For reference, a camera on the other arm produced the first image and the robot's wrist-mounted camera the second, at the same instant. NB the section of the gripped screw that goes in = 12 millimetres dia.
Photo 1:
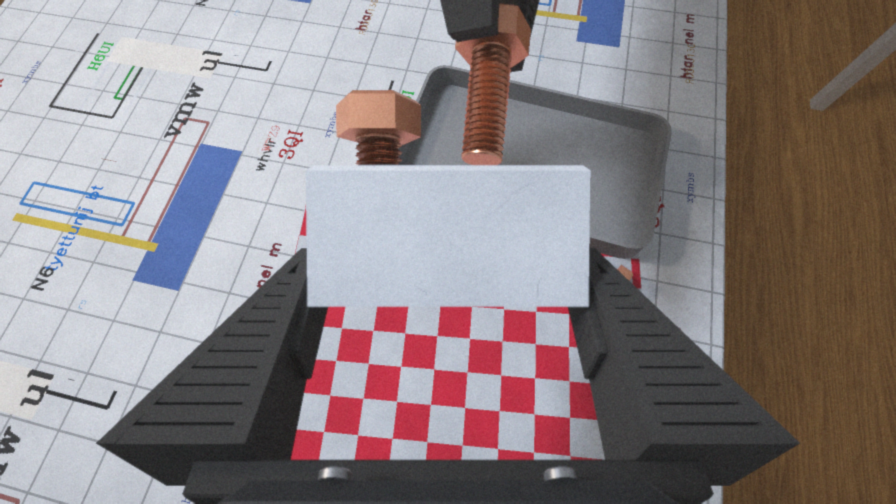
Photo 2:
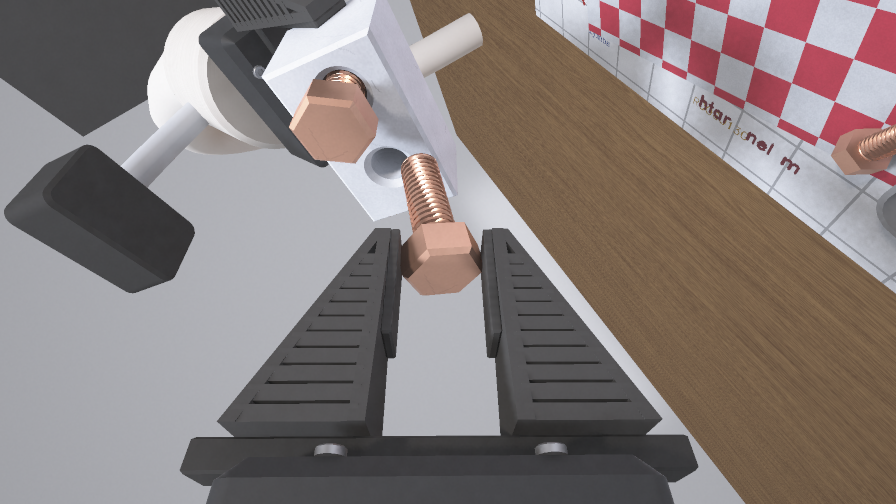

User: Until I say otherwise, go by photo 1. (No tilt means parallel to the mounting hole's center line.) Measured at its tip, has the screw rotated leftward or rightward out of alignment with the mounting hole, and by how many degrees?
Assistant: Leftward, 5°
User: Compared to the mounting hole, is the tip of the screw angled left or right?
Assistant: Left.
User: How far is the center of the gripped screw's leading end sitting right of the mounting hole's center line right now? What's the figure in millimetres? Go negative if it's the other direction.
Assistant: -1
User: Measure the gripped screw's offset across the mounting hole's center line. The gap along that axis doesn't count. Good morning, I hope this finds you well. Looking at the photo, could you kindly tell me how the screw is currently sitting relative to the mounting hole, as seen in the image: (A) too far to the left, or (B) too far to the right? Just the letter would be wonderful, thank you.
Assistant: A
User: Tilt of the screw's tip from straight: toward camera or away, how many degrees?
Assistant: Toward, 10°
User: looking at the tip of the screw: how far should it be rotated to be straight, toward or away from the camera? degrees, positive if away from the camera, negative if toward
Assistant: +10°
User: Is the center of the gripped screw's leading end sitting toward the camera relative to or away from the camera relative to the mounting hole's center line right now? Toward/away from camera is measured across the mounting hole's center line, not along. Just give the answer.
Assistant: Away
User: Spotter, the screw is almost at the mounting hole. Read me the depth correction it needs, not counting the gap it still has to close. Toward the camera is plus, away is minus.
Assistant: +11 mm
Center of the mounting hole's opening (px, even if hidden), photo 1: (486, 175)
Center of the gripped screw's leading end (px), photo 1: (481, 160)
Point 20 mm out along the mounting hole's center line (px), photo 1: (487, 96)
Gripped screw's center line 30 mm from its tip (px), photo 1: (491, 60)
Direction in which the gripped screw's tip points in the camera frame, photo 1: [-0.10, 0.99, -0.12]
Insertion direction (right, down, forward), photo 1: [0.00, 1.00, 0.05]
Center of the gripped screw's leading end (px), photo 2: (419, 167)
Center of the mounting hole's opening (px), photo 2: (390, 167)
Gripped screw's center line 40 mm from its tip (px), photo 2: (444, 269)
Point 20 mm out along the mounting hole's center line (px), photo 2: (384, 210)
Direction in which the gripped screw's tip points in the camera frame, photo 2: [-0.20, -0.76, 0.62]
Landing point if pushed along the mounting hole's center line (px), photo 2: (419, 156)
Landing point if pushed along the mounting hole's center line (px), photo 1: (481, 181)
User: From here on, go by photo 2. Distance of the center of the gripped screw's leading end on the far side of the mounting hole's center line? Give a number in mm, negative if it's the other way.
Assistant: -6
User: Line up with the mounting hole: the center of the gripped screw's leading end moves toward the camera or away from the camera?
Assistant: Away
